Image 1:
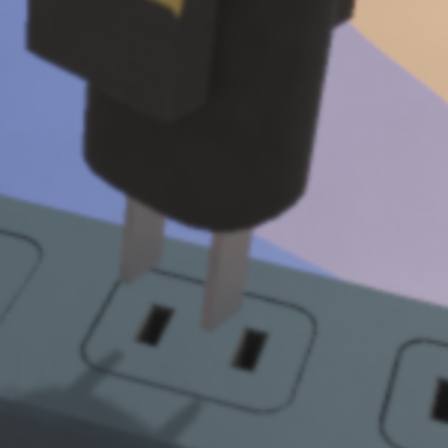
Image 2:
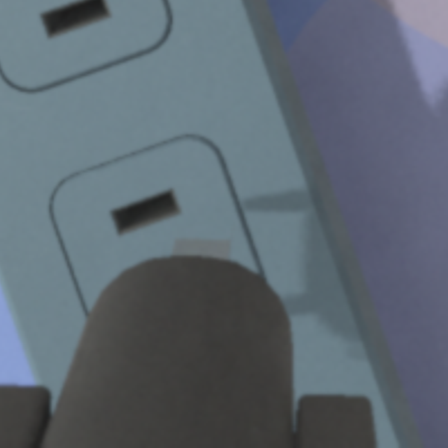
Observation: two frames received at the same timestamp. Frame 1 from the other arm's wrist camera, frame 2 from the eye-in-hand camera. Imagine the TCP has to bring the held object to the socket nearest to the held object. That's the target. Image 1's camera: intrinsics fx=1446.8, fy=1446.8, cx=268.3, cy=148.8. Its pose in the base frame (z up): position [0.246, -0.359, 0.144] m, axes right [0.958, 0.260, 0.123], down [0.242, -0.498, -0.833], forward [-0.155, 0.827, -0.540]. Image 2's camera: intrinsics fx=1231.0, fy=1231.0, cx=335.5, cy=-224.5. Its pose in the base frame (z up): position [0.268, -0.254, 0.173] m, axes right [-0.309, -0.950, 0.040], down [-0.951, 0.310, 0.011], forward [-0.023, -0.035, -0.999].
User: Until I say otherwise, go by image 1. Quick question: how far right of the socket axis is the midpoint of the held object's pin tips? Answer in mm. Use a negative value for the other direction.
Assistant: -3.3
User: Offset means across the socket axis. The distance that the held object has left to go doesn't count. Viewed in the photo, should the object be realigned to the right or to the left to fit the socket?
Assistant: Right
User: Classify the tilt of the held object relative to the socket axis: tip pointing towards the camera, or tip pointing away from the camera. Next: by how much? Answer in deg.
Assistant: 0°
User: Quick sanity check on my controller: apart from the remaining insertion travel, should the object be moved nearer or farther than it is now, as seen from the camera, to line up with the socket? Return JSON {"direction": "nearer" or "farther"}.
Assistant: {"direction": "farther"}
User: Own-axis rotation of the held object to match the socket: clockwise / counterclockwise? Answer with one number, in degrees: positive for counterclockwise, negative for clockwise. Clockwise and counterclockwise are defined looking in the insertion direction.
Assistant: 22
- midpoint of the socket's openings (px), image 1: (201, 337)
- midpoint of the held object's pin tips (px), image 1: (179, 297)
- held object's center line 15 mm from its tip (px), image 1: (191, 196)
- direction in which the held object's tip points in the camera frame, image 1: [-0.12, 0.83, 0.54]
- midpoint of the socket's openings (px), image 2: (163, 260)
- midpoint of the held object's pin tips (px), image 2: (200, 299)
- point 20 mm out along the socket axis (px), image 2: (144, 337)
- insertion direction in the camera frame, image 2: [-0.04, -0.01, 1.00]
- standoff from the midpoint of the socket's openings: 9.3 mm
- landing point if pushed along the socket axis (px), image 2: (205, 266)
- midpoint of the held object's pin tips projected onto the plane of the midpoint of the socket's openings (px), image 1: (173, 354)
